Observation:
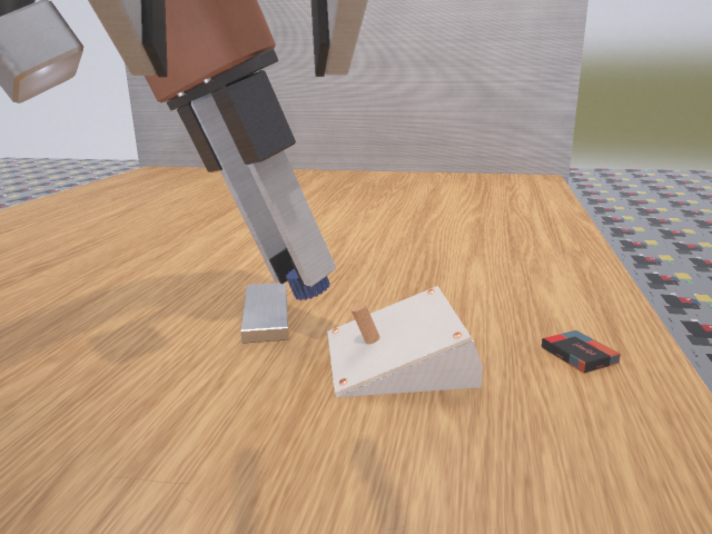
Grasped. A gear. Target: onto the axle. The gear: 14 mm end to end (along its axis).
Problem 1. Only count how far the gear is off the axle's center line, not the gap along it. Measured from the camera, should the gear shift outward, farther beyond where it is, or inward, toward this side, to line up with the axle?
Inward
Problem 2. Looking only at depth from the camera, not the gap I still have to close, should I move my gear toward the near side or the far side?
Toward the near side.
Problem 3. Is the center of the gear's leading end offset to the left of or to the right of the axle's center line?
Left
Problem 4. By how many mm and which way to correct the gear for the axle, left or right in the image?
20.0 mm right
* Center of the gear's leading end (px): (312, 290)
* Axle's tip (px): (358, 307)
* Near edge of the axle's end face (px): (359, 310)
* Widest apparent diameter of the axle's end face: 16 px
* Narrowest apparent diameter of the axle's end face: 7 px
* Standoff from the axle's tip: 4.8 mm
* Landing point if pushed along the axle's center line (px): (315, 297)
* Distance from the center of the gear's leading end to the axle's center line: 44.9 mm
